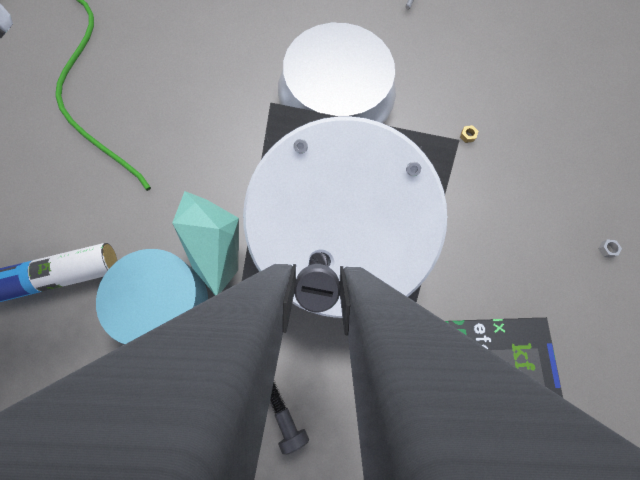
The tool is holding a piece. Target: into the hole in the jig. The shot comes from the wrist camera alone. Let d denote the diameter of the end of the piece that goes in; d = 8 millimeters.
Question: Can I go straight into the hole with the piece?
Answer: No. Swing the piece's tail end 4° left, pivoting on its tip. Move the piece 5.7 mm down in the image. Then guide it straight in.

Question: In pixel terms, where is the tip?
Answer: (318, 261)

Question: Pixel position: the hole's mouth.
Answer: (321, 262)

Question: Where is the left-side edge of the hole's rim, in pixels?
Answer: (311, 262)

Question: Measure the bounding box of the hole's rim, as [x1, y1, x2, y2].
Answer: [311, 253, 330, 271]

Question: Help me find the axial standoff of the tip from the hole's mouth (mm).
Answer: 19.3 mm

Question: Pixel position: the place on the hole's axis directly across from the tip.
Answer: (317, 274)

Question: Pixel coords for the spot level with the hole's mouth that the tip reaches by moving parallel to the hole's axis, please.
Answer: (321, 250)
